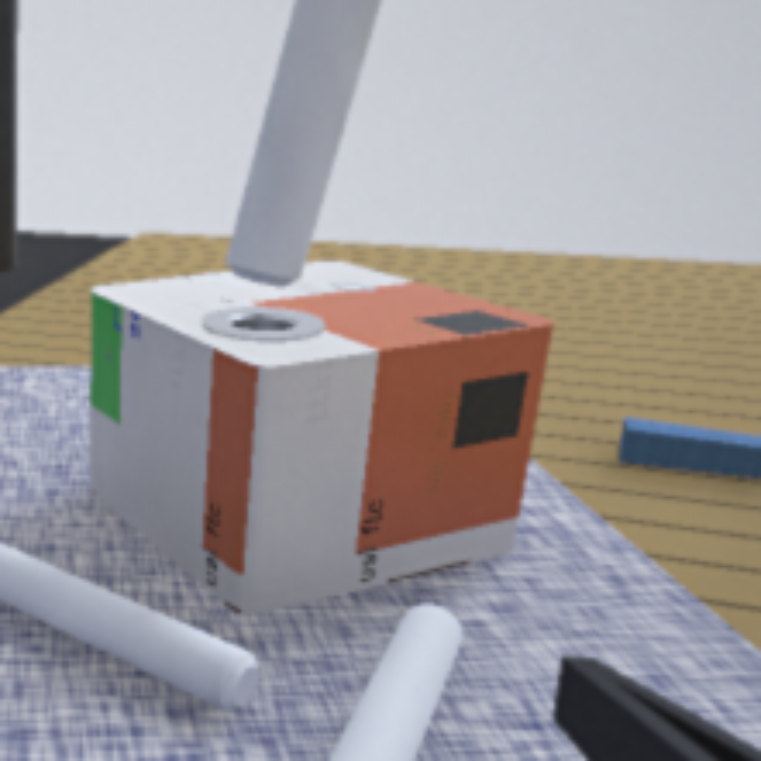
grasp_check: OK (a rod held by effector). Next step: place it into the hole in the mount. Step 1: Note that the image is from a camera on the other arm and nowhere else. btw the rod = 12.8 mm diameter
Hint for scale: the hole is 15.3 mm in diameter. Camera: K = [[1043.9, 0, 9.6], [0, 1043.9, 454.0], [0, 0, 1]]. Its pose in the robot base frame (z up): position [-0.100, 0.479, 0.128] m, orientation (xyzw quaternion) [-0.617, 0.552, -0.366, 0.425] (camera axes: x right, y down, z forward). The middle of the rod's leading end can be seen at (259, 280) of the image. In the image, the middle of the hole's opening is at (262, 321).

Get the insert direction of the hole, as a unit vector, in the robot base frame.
[0.00, 0.00, -1.00]
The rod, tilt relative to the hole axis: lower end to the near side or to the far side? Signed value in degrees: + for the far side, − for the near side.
-6
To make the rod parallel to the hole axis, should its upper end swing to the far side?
No
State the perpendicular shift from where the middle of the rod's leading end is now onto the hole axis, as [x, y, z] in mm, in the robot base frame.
[76.6, -9.8, 0.0]
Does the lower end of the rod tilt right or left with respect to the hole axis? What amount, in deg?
11° left
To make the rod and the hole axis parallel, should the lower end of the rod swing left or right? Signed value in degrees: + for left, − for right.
-11
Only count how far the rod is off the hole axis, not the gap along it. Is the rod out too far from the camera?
No
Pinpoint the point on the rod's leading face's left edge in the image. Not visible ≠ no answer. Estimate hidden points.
(234, 274)
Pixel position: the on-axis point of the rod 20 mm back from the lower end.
(293, 160)
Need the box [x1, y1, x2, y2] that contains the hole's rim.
[230, 313, 294, 329]
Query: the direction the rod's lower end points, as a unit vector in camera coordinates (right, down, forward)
[-0.20, 0.93, 0.31]
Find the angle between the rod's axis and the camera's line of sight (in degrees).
84
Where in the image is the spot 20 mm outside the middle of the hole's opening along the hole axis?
(268, 239)
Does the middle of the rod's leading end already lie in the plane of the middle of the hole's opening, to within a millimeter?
No
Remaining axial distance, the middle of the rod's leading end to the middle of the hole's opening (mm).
26.8 mm
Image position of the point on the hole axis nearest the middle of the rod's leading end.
(270, 210)
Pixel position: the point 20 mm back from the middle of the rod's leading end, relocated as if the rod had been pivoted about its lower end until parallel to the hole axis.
(268, 158)
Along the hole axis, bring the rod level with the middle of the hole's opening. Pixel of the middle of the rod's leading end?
(249, 429)
